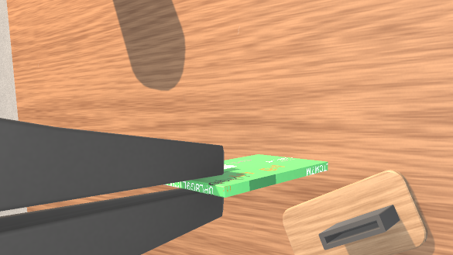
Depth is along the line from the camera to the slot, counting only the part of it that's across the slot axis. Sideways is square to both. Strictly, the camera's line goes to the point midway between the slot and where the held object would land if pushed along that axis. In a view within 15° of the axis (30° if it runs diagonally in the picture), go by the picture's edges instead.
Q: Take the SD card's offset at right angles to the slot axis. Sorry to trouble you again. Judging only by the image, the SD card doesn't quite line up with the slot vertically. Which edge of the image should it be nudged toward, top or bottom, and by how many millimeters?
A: Bottom, 27.2 mm
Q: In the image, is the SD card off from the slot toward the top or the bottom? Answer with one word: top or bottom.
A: top
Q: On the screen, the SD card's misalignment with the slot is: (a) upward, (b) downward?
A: (a) upward
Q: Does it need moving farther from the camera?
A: Yes.
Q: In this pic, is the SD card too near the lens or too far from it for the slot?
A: Too near
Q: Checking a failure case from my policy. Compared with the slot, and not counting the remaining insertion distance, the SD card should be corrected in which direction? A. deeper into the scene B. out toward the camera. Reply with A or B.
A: A
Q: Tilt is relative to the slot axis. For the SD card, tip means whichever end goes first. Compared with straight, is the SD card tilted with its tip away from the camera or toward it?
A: It's tilted with its tip toward the camera.
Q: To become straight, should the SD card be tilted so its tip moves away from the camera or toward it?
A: It should be tilted so its tip moves away from the camera.
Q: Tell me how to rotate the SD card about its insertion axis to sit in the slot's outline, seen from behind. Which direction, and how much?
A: Counterclockwise, 24.0 degrees
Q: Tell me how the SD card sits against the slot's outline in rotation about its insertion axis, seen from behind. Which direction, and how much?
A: Clockwise, 24.0 degrees
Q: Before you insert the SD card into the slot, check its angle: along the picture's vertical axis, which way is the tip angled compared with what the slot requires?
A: Down
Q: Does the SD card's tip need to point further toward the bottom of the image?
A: No
